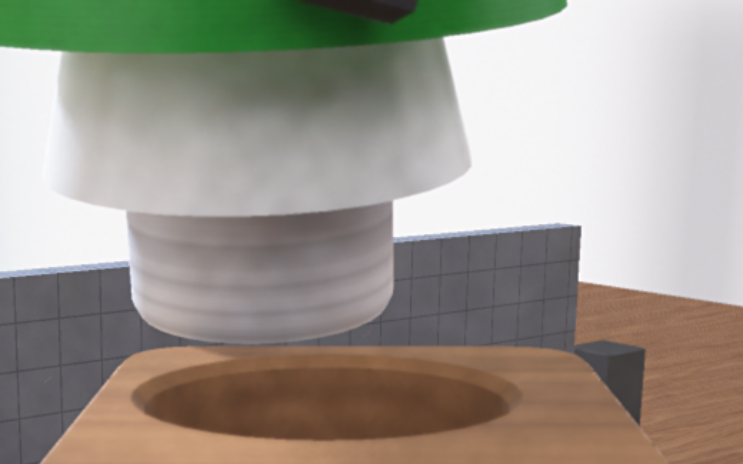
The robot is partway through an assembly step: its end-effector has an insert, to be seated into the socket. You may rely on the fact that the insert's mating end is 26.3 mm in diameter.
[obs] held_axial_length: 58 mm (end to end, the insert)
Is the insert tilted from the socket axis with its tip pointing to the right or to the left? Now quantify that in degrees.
Right, 1°
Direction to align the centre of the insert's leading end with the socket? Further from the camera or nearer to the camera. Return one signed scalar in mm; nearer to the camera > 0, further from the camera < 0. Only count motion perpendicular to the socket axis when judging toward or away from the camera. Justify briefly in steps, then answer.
Tip at (263, 302), socket at (326, 391)
Gap along the axis ≈ 2.0 mm
Pushed straight in, it lands at (263, 322)
Its miss has a component of 68.7 px further from the camera
Scale that way ≈ 2.12 px/mm
Offset = 68.7 / 2.12 = 32.4 mm
=> 32.4
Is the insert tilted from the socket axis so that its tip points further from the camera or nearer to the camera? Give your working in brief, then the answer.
If it were straight, the insert would be seen about 81° from end-on
It's seen about 72° from end-on
Its back end leans 81 - 72 = 9° nearer to the camera, so its tip points further from the camera
=> Further
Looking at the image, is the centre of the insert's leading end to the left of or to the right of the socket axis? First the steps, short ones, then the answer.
Tip at (263, 302), socket at (326, 391)
Gap along the axis ≈ 2.0 mm
Pushed straight in, it lands at (263, 322)
Its miss has a component of 60.8 px to the left
Scale that way ≈ 11.05 px/mm
Offset = 60.8 / 11.05 = 5.5 mm
=> Left
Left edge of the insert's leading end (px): (140, 306)
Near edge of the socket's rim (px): (331, 437)
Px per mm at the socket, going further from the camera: 2.8
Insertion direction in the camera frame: [0.01, 0.97, 0.24]
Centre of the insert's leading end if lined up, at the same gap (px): (326, 366)
